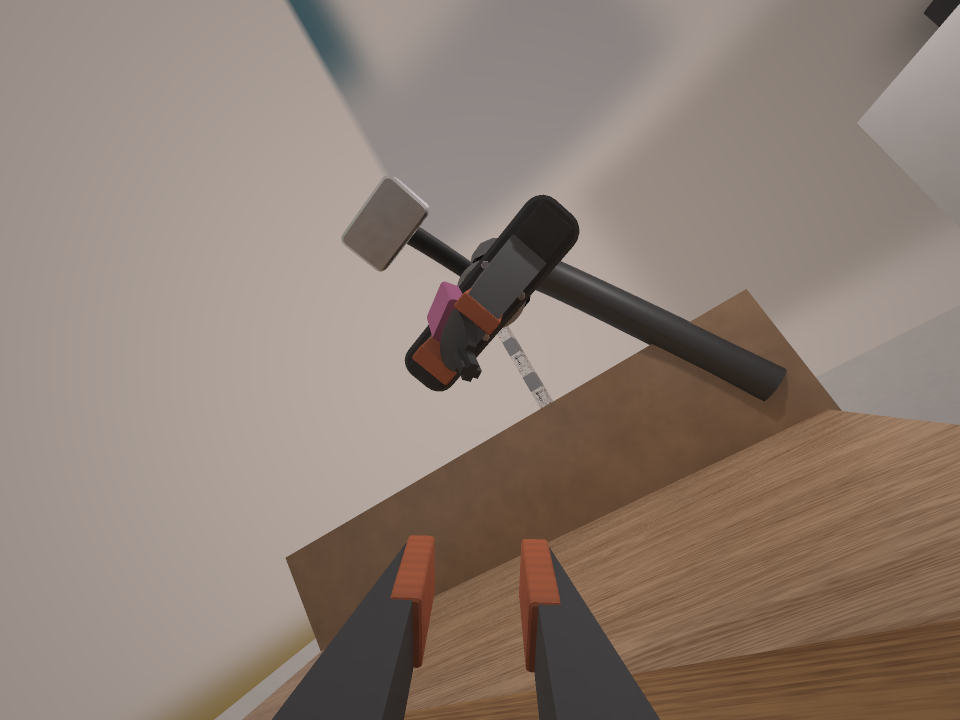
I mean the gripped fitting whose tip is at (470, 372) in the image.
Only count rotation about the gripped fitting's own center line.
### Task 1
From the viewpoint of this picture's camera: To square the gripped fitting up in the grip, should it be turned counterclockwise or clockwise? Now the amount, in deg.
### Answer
clockwise, 15 degrees
